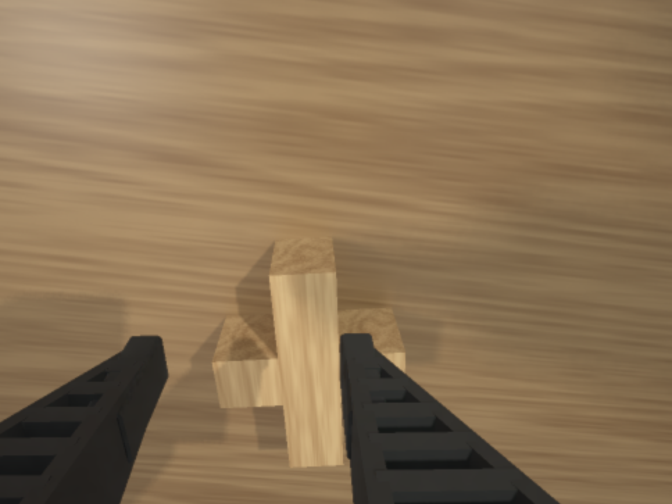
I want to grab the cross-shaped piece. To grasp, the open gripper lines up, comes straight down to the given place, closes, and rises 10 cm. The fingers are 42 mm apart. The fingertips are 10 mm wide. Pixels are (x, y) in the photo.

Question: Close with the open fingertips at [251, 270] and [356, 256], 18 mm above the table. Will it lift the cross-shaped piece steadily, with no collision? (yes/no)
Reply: yes
